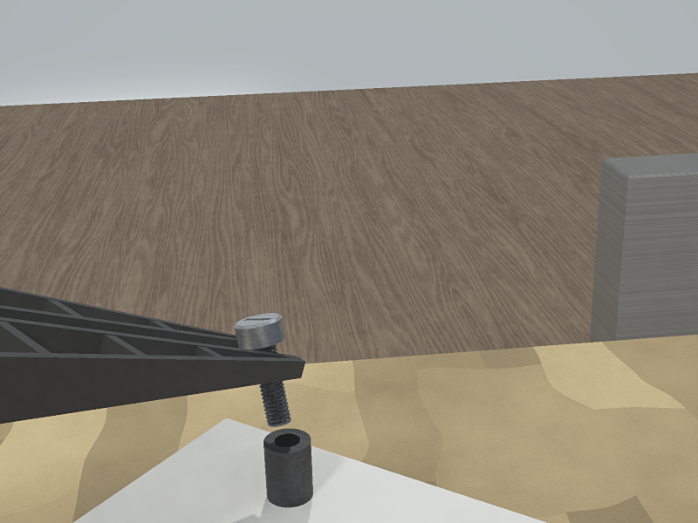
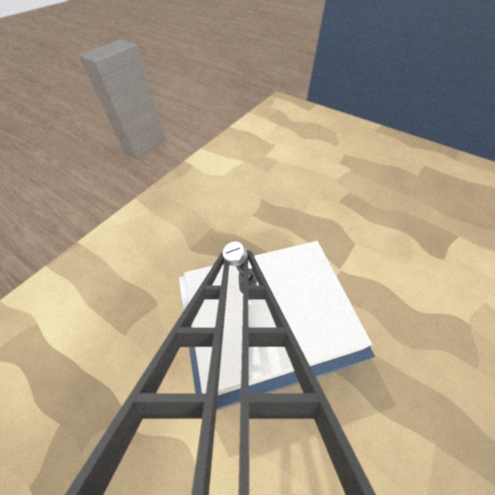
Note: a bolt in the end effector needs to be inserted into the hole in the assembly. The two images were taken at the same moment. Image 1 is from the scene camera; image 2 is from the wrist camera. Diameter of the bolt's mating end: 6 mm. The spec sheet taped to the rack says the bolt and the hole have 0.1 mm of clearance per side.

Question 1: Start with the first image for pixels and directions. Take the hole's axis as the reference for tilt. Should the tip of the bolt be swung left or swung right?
It should be swung left.
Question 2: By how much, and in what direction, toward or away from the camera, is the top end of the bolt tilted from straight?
12° away from the camera
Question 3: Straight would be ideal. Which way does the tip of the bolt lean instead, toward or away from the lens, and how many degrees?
Toward the lens, 12°
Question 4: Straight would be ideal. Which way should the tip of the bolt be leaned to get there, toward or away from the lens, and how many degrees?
Away from the lens, 12°
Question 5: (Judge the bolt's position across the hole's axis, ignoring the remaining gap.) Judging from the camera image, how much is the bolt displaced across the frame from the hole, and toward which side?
1.6 mm toward the left
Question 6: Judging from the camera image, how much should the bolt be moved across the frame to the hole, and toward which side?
1.6 mm toward the right
